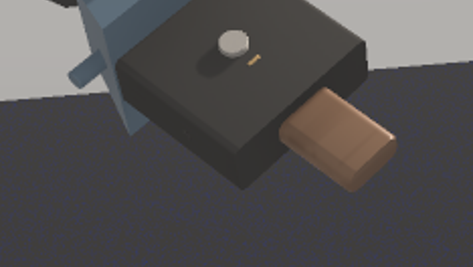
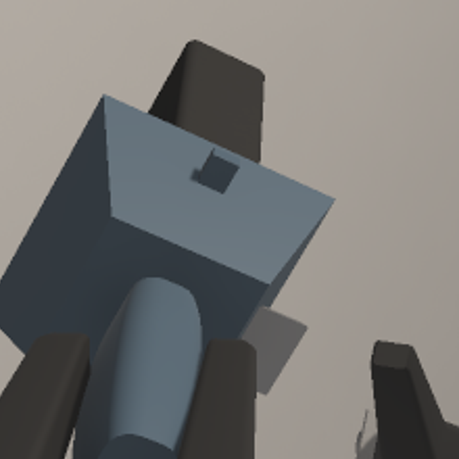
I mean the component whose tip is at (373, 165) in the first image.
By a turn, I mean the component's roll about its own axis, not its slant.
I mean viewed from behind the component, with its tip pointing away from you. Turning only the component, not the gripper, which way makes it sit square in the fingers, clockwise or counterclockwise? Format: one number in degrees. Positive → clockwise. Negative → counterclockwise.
-27
